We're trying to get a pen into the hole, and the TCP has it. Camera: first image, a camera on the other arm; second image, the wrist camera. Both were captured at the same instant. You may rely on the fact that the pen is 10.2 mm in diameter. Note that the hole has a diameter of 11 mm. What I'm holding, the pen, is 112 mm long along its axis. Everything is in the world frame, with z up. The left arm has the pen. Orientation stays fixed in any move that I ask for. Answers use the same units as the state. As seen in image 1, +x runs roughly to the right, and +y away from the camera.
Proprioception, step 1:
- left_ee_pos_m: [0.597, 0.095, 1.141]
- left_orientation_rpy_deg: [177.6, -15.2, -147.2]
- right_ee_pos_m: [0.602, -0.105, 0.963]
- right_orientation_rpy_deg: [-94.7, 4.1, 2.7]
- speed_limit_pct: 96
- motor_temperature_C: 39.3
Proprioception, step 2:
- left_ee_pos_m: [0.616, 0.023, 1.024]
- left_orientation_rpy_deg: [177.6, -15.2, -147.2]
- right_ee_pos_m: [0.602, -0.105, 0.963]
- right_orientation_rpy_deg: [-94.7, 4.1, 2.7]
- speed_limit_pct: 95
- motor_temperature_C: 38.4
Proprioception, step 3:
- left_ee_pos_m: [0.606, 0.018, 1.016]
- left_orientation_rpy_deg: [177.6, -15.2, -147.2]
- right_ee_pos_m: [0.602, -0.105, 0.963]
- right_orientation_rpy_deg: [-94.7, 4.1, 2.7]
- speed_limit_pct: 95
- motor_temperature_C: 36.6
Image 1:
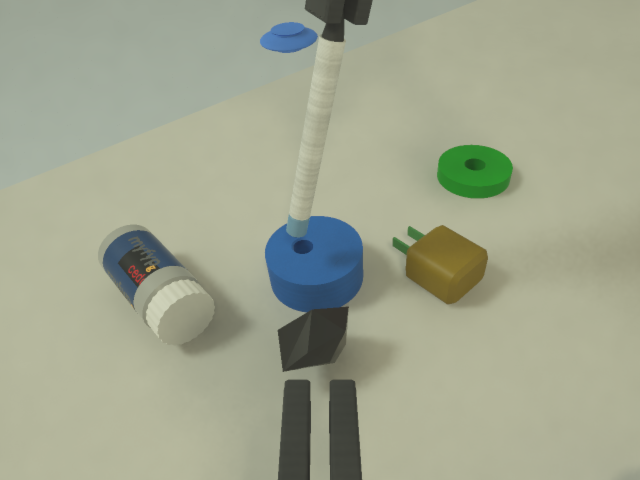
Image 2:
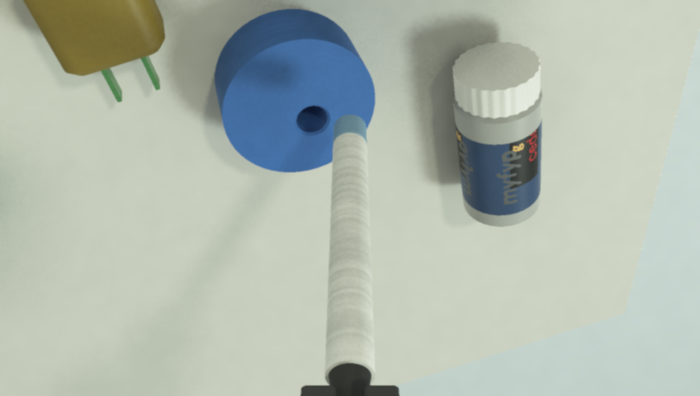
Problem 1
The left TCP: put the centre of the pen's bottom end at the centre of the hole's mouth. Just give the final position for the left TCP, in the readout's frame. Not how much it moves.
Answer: [0.606, 0.031, 0.994]
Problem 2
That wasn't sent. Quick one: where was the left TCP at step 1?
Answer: [0.597, 0.095, 1.141]
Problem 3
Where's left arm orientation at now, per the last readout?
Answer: [177.6, -15.2, -147.2]
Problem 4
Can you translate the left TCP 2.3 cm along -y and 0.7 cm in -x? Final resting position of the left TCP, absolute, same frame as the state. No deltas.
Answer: [0.599, -0.005, 1.016]
